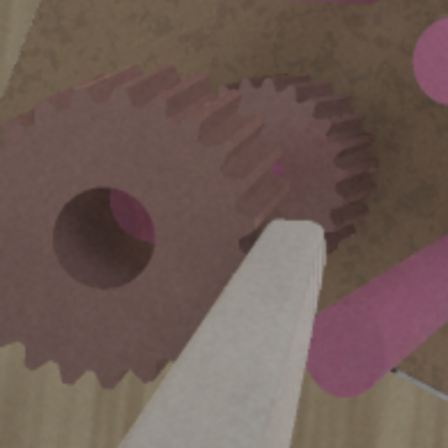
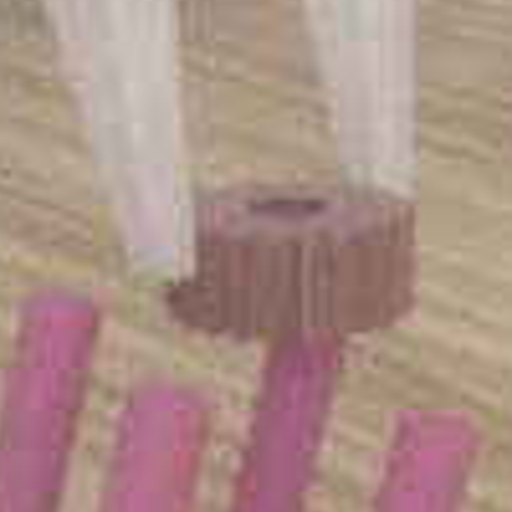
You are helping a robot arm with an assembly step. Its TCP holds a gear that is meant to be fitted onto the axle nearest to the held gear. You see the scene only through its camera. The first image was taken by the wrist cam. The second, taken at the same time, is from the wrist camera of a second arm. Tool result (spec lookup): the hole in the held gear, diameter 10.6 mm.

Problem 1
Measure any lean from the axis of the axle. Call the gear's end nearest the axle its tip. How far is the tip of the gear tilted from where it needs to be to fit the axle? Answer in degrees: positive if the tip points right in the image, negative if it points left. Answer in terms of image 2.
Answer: +14.7°
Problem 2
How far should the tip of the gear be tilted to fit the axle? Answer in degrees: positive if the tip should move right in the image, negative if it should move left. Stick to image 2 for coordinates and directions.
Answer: -14.7°
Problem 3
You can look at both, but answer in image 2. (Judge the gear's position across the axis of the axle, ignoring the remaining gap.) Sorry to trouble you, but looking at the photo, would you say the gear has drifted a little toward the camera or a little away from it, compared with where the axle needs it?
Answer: toward
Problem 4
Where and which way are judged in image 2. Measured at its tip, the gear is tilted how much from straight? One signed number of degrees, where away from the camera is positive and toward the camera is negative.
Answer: +4.5°
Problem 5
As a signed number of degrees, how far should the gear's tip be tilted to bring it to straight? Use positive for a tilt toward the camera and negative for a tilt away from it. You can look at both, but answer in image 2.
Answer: +4.5°
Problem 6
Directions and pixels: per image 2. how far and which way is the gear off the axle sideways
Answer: 3 mm left
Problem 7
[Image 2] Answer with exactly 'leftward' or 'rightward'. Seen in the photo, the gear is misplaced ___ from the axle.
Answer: leftward
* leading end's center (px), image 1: (155, 197)
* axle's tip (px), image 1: (100, 223)
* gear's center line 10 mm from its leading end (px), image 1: (117, 227)
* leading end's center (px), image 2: (289, 307)
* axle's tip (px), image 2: (311, 331)
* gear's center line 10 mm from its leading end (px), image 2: (288, 230)
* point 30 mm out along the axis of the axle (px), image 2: (368, 110)
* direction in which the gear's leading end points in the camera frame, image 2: [0.02, 0.96, 0.29]
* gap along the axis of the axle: 5 mm
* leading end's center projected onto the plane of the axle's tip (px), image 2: (280, 343)
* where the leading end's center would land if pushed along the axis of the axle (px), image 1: (179, 190)
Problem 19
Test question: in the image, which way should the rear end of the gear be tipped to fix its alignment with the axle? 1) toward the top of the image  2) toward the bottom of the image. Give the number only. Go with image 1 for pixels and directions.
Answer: 1
